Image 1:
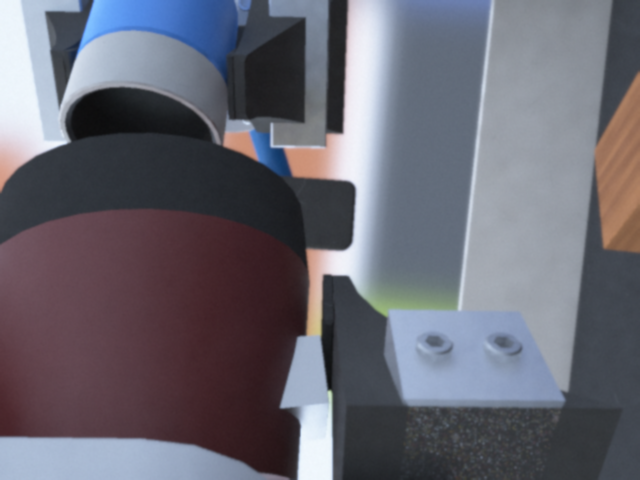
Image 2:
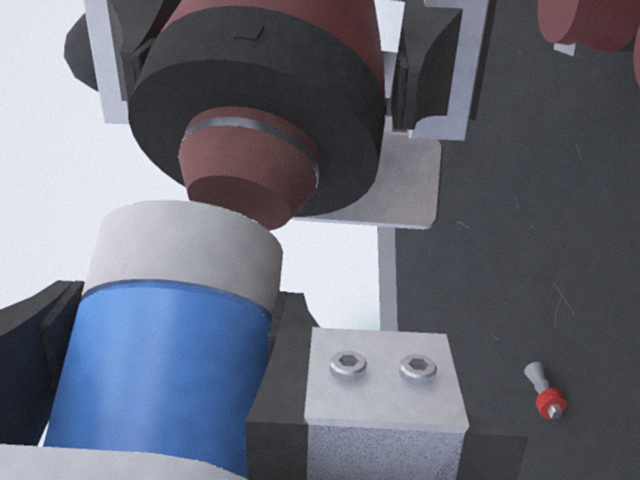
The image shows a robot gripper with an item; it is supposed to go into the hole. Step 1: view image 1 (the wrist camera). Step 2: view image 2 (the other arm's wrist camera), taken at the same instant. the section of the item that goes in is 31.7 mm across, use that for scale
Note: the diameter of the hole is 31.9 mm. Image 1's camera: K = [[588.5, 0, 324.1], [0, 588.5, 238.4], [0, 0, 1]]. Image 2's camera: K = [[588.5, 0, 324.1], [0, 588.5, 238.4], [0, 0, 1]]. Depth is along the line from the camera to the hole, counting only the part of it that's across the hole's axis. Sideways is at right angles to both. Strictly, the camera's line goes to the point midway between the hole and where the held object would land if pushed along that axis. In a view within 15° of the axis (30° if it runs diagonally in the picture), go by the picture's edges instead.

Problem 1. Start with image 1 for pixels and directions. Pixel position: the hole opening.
[142, 140]
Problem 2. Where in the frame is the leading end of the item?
[162, 172]
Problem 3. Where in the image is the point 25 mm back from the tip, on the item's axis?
[157, 276]
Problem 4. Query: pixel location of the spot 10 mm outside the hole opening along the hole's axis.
[135, 175]
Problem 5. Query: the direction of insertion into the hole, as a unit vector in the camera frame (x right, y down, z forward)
[0.01, -0.86, 0.51]
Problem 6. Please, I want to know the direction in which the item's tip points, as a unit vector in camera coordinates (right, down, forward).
[-0.11, -0.85, 0.51]
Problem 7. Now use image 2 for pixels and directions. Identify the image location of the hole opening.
[193, 245]
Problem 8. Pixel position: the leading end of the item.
[239, 205]
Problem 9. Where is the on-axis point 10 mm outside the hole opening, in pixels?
[201, 203]
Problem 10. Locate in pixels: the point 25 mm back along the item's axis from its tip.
[263, 117]
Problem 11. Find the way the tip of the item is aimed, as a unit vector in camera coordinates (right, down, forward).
[-0.16, 0.87, -0.46]
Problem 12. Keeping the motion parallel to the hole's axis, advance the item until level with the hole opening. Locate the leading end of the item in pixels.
[232, 256]
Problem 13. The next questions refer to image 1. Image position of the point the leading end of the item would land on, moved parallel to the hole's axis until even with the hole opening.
[170, 127]
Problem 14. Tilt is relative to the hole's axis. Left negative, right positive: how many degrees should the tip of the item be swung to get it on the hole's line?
6°
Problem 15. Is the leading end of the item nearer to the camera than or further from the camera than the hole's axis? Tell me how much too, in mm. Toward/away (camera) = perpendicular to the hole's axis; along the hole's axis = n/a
7 mm nearer
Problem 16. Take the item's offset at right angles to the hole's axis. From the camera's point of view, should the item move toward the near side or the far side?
Toward the far side.
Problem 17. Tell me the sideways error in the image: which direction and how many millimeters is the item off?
Right, 5 mm
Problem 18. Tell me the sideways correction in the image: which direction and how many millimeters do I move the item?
Left, 5 mm
